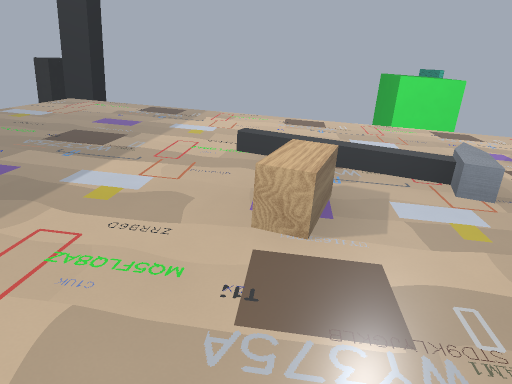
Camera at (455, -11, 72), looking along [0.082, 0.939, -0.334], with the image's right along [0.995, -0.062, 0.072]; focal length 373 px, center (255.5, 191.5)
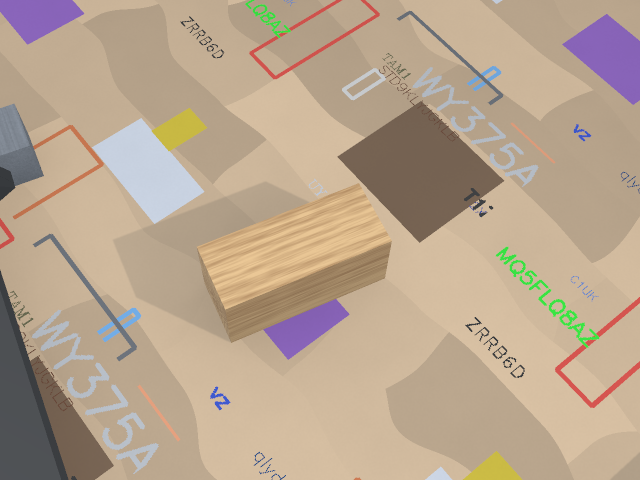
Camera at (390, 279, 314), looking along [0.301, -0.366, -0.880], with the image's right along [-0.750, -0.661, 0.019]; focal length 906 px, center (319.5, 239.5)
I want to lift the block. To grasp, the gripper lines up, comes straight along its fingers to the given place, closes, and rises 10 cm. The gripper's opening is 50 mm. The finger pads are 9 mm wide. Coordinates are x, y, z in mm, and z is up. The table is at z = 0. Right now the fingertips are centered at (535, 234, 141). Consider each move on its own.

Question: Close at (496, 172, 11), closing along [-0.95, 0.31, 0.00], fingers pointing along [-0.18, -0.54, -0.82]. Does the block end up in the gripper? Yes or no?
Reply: Yes

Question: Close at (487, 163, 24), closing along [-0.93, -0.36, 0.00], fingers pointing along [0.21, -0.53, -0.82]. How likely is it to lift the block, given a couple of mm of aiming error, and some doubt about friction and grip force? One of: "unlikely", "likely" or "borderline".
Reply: unlikely

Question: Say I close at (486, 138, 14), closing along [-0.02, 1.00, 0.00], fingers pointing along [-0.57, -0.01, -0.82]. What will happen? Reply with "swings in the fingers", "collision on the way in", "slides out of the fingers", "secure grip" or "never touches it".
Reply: collision on the way in

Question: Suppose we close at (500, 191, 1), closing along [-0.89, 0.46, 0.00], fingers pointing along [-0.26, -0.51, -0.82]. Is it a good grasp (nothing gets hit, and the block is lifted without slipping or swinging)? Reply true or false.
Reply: false

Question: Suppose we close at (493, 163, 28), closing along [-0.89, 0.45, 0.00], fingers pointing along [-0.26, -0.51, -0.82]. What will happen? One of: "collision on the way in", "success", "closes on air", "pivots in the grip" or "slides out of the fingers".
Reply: success

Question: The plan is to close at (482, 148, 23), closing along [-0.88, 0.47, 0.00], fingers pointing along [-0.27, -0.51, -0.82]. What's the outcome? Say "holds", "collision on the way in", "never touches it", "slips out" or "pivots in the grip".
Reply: holds

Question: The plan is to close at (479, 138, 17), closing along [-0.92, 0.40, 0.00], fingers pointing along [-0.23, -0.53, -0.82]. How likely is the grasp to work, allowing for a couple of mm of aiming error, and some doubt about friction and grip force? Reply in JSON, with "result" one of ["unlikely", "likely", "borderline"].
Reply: {"result": "likely"}

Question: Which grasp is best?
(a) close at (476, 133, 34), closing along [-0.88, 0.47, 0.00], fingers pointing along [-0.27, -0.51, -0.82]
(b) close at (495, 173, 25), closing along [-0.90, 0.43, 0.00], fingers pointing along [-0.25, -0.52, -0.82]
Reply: (b)

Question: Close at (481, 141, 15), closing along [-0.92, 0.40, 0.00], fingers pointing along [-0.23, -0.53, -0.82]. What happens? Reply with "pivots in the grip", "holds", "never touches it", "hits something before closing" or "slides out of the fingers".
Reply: holds
